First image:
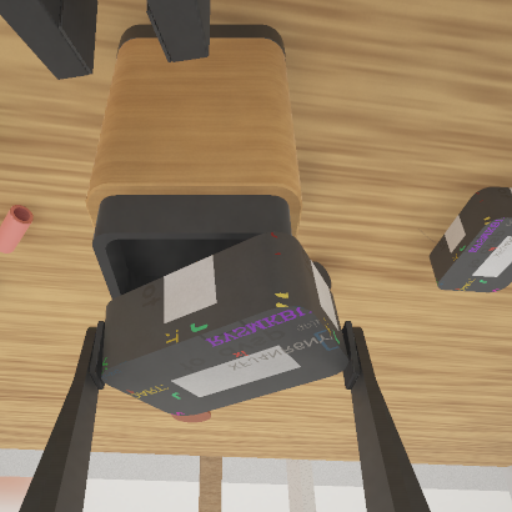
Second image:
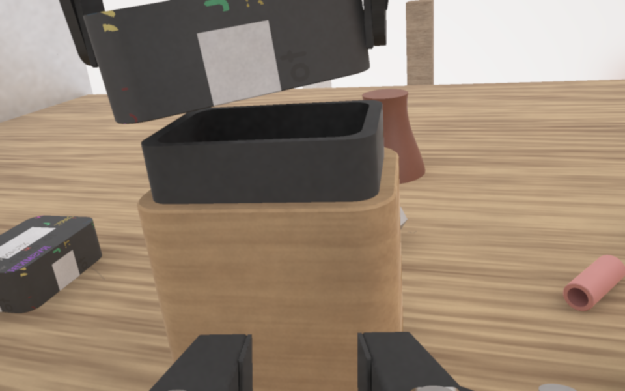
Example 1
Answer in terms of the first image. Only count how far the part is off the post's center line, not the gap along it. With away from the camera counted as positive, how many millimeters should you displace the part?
-2.3 mm
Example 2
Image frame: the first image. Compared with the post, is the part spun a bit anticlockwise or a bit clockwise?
anticlockwise
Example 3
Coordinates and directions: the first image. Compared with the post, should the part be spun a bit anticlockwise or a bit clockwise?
clockwise
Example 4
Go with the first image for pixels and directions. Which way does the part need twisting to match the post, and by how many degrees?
Clockwise, 29°
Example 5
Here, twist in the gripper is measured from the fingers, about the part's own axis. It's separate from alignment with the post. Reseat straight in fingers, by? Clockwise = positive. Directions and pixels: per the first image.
+29°
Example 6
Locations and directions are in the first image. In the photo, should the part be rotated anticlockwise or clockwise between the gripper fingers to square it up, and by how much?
It should be rotated 29° clockwise between the fingers.
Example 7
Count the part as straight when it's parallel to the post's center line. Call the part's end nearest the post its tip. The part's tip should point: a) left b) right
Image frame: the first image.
b
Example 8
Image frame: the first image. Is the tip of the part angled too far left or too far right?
Too far left
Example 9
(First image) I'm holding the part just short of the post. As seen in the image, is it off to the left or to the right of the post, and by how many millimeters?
To the right, 8.1 mm
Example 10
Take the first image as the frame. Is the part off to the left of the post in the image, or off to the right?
It's off to the right.
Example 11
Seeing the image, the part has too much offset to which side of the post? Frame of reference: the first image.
The right
